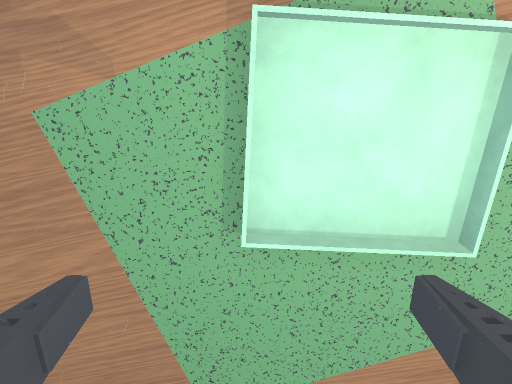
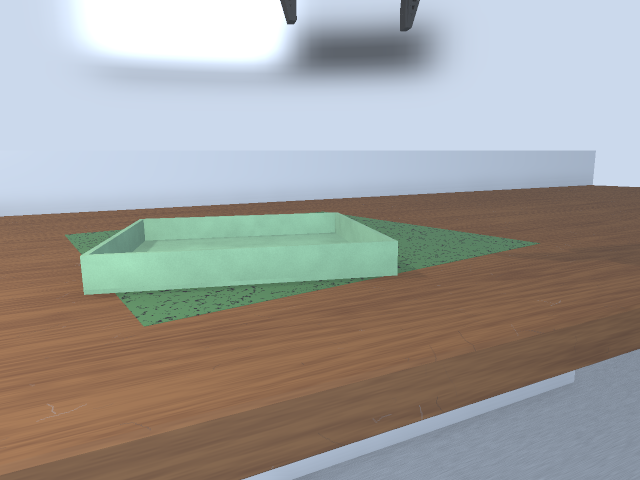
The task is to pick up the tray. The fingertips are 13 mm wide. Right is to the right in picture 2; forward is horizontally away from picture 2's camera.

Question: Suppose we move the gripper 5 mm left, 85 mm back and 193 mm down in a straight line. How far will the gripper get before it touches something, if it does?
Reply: All the way
